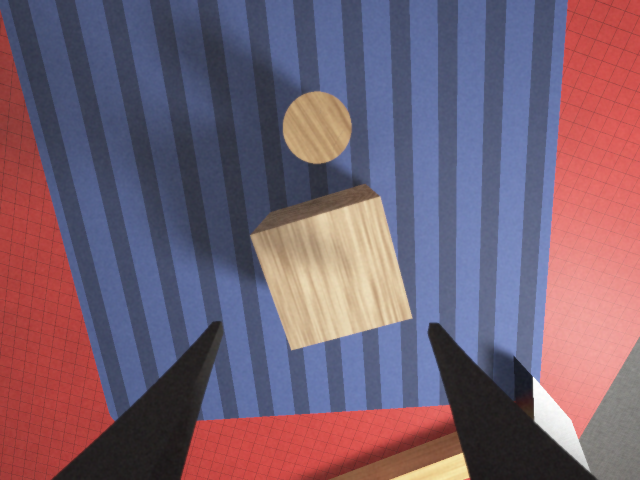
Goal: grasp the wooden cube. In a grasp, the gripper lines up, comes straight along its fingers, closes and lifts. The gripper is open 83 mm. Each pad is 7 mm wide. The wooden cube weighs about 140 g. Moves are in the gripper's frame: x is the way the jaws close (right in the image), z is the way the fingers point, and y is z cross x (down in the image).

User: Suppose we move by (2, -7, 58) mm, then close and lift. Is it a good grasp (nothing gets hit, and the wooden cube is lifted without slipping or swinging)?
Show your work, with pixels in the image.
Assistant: Open fingertips: (252, 241) and (406, 241)
Their height above the table: 34 mm
Way in: clear.
The fingers overlap it by 30 mm from their tips.
Width at the pads: 68 mm
Once gripped, the pads press on it about 15° from head-on.
Weight: about 140 g
Center of mass: (332, 258)
The pads can hold that.
Answer: Yes.

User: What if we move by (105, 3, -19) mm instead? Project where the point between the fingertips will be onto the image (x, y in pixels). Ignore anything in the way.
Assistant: (618, 370)

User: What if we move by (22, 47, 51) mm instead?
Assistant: (362, 326)

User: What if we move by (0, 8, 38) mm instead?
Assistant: (325, 286)

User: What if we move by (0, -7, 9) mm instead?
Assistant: (325, 299)

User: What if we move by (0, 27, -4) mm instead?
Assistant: (325, 381)

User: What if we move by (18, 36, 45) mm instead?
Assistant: (357, 319)

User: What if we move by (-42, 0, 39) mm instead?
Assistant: (241, 272)

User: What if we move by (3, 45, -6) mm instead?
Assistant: (332, 412)
